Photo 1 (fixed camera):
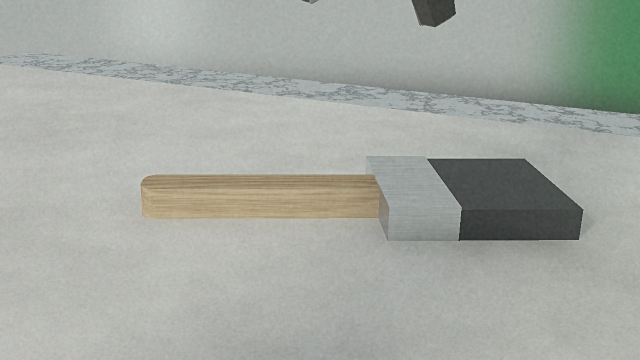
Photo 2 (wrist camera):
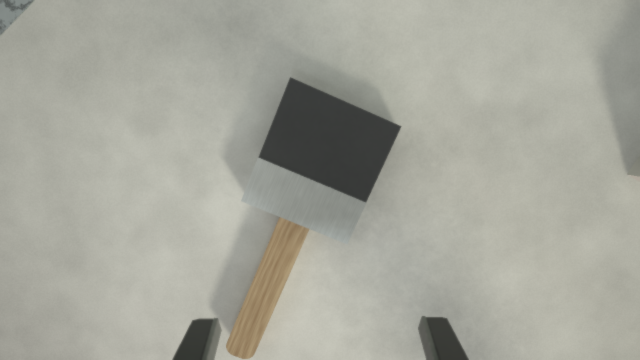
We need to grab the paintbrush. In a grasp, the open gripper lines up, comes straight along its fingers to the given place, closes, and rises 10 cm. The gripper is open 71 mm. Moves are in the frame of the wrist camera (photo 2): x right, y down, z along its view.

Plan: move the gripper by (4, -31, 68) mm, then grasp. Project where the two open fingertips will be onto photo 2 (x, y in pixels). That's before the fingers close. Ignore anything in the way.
(263, 215) and (388, 214)

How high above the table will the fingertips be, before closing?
8 mm

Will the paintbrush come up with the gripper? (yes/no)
yes

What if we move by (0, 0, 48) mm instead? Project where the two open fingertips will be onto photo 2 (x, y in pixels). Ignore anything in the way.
(249, 281) and (389, 279)

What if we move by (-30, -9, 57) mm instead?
(196, 259) and (329, 258)

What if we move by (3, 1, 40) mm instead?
(252, 288) and (400, 287)
